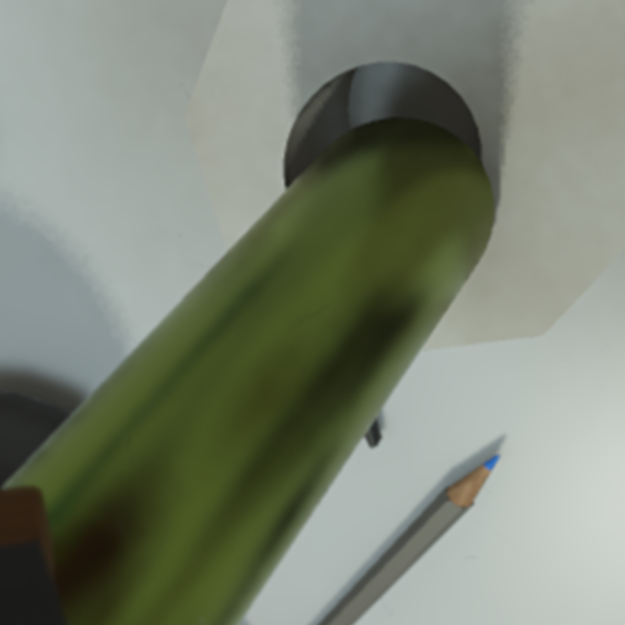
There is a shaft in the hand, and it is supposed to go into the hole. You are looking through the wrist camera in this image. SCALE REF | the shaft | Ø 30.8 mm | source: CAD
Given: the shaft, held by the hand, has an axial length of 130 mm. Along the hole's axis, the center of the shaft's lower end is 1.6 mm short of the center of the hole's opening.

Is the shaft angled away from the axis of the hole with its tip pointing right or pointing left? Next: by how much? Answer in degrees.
right, 0.1°
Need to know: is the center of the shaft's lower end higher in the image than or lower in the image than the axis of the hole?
lower
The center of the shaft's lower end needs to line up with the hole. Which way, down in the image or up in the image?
up
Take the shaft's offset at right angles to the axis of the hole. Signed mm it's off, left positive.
-5 mm
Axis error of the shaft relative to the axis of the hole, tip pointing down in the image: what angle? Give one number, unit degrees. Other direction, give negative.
-1.2
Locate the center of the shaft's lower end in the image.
[390, 219]
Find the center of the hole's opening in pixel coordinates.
[376, 171]
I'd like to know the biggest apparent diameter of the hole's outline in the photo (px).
207 px
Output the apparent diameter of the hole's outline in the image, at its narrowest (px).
195 px
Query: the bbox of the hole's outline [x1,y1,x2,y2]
[283, 61, 481, 265]
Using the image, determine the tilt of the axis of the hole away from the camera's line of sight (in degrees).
27.6°
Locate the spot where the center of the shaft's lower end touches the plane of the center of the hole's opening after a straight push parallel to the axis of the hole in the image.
[394, 215]
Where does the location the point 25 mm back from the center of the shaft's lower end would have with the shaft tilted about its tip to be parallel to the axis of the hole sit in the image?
[329, 294]
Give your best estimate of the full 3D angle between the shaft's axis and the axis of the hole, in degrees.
1.2°
